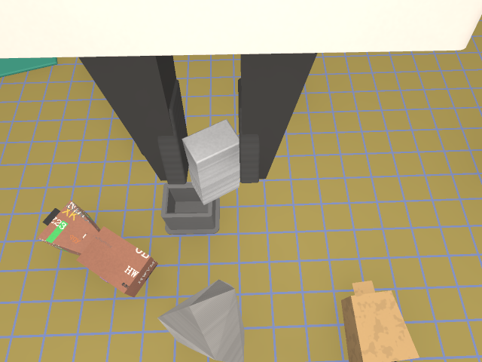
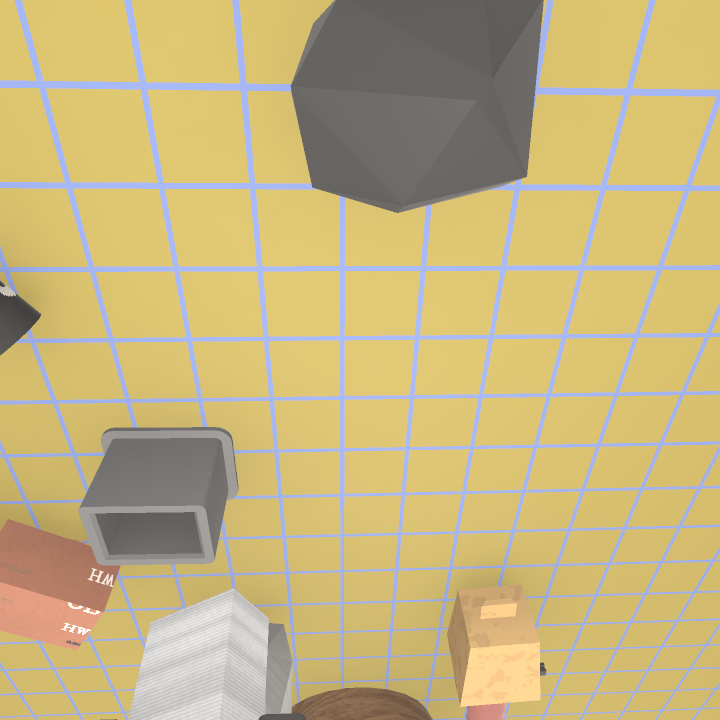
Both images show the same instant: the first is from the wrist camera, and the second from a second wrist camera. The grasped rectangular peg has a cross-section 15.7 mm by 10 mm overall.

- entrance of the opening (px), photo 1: [187, 199]
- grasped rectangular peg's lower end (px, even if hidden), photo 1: [215, 186]
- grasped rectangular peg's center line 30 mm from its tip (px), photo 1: [212, 147]
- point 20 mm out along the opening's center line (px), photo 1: [179, 179]
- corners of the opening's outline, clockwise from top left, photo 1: [168, 187], [207, 186], [206, 211], [166, 212]
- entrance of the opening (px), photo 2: [149, 536]
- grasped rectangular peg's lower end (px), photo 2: [211, 617]
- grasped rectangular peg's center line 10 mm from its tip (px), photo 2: [202, 681]
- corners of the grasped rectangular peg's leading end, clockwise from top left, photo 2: [155, 619], [233, 588], [265, 615], [190, 644]
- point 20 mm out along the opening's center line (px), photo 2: [114, 644]
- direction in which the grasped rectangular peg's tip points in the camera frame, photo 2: [-0.09, -0.56, 0.82]
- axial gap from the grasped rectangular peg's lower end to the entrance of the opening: 15 mm
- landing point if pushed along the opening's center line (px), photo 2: [225, 539]
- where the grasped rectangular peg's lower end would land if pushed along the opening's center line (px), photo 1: [218, 201]
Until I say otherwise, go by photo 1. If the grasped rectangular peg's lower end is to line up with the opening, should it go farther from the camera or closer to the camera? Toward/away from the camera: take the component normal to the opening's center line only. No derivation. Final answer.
farther
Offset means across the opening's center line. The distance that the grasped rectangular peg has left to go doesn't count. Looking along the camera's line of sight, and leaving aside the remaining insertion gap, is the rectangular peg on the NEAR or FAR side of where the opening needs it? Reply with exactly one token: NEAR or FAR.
NEAR
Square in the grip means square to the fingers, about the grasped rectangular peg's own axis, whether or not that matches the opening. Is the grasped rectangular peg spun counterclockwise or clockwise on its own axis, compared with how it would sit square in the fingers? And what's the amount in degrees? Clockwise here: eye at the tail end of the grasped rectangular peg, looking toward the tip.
counterclockwise, 29°
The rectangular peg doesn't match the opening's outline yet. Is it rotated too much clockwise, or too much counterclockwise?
It's rotated too much counterclockwise.
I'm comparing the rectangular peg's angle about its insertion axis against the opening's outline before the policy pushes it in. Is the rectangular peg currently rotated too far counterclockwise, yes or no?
Yes.
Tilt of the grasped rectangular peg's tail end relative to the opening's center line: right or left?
right
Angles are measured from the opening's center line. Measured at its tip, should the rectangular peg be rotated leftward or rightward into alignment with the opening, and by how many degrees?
Rightward, 2°
